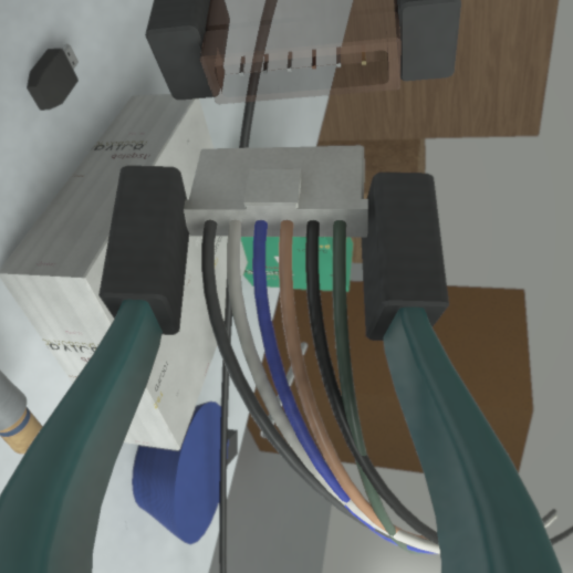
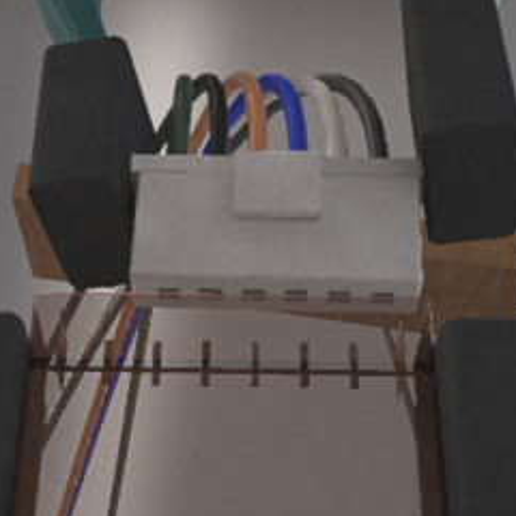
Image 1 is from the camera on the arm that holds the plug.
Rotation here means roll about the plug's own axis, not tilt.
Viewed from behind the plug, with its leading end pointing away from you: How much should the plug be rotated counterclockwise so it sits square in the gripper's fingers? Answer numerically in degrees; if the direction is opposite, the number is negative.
-8
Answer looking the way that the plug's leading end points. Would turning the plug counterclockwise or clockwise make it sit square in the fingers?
clockwise
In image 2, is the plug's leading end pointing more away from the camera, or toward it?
toward
